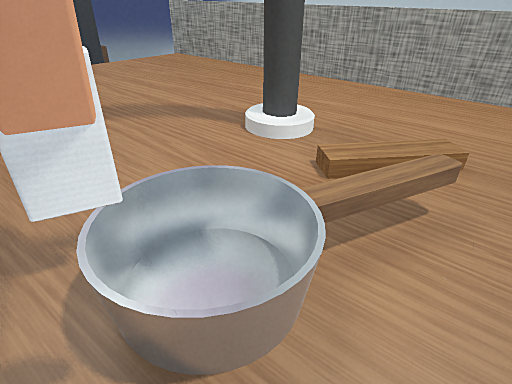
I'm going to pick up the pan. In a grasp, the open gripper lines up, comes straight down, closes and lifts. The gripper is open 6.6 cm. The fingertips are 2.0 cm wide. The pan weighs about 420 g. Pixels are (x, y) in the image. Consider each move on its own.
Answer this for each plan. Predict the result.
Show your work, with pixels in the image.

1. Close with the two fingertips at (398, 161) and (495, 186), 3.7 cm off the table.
Way in: clear.
The fingers overlap it by 0.9 cm from their tips.
Width at the pads: 2.9 cm
Once gripped, the pads press on it about 15° from head-on.
Weight: about 420 g
Center of mass: (228, 255), 17.1 cm horizontally from the middle of where it's gripped
That's more twist than the pads can resist.
Answer: It swings in the fingers, since they grip too far from its center of mass.

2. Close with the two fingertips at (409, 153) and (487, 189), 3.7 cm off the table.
Way in: clear.
The fingers overlap it by 0.9 cm from their tips.
Width at the pads: 2.1 cm
Once gripped, the pads press on it head-on.
Weight: about 420 g
Center of mass: (228, 255), 17.7 cm horizontally from the middle of where it's gripped
That's more twist than the pads can resist.
Answer: It swings in the fingers, since they grip too far from its center of mass.
